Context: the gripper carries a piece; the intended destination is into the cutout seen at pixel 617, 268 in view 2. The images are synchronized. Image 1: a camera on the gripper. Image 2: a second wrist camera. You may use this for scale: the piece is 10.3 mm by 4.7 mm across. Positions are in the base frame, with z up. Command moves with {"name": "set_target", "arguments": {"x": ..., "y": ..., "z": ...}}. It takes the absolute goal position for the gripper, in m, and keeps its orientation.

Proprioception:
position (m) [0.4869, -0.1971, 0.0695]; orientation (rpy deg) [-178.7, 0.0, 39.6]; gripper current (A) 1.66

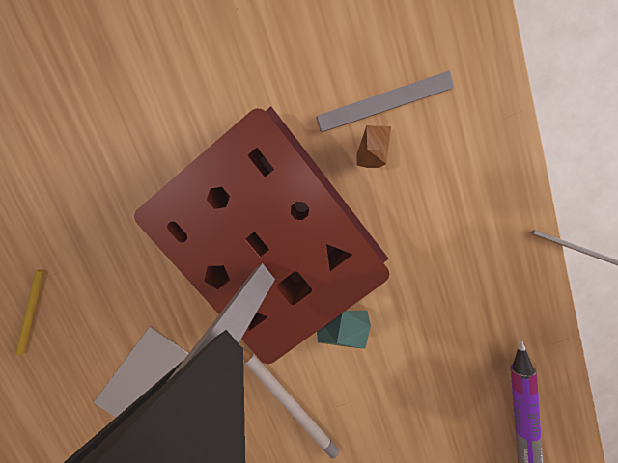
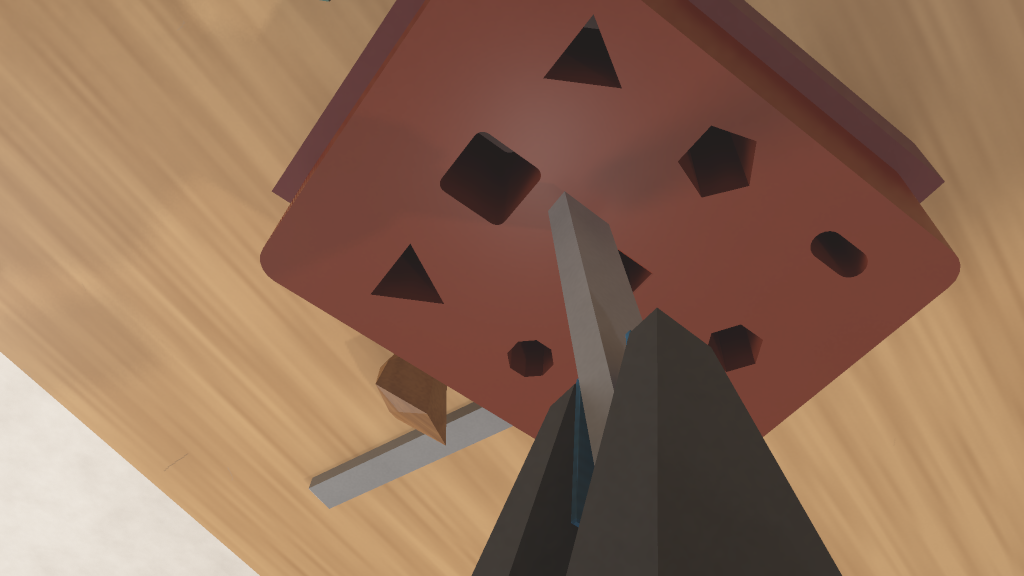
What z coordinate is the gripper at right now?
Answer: 0.0695
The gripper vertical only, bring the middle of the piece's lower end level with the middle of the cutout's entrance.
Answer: {"name": "set_target", "arguments": {"x": 0.4869, "y": -0.1971, "z": 0.0662}}
